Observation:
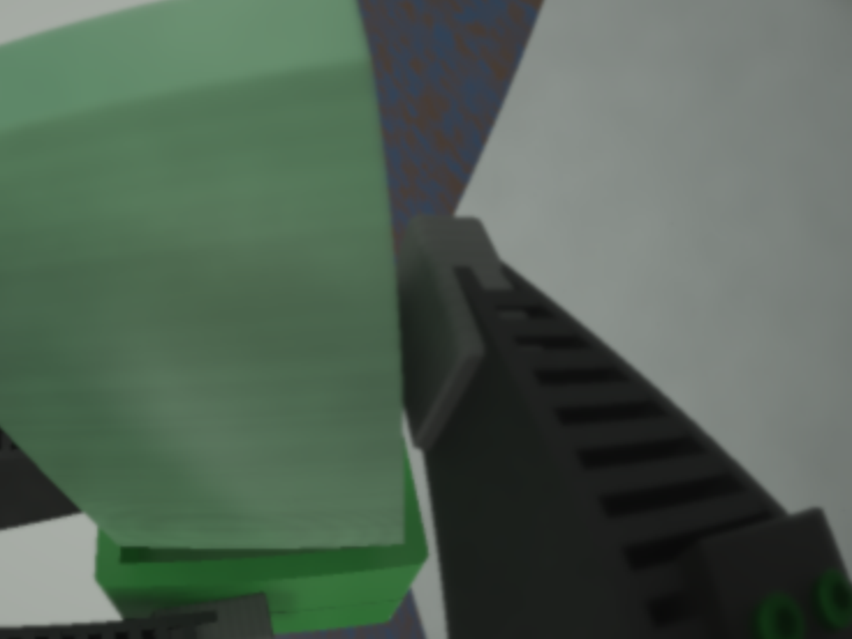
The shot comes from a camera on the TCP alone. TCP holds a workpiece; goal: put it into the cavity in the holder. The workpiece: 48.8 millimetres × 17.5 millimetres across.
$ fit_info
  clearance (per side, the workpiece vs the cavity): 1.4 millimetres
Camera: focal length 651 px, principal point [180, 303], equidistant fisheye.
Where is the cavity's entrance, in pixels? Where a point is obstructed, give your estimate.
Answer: [258, 507]

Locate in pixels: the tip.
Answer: [258, 501]

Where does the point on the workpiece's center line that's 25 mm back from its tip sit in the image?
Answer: [223, 428]

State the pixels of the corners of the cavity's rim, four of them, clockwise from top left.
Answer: [124, 468], [384, 449], [402, 542], [119, 563]

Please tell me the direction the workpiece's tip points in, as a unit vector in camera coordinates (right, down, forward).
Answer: [0.29, 0.65, 0.70]

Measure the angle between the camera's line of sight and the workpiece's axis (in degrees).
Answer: 27 degrees

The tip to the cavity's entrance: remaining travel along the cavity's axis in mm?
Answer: 9.8 mm

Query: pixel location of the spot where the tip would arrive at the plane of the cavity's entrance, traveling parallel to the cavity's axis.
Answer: [259, 524]

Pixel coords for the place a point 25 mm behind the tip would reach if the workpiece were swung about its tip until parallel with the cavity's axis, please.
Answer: [256, 423]

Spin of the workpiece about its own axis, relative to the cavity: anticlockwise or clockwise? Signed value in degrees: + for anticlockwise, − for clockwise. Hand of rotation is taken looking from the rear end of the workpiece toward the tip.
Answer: -8

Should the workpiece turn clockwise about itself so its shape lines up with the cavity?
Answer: no

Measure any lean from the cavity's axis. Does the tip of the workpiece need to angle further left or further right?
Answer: Further left

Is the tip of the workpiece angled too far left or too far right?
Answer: Too far right

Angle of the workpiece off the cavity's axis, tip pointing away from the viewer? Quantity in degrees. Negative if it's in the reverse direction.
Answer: 1

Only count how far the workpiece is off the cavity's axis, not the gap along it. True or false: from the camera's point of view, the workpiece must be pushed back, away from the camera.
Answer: True

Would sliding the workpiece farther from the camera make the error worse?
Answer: No

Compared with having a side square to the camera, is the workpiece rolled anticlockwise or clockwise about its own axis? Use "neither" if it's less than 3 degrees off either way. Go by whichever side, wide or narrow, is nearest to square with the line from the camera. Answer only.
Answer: clockwise

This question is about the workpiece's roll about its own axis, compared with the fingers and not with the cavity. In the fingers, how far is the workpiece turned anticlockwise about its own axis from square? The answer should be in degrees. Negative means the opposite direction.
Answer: -8

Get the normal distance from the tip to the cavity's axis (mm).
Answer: 3.5 mm
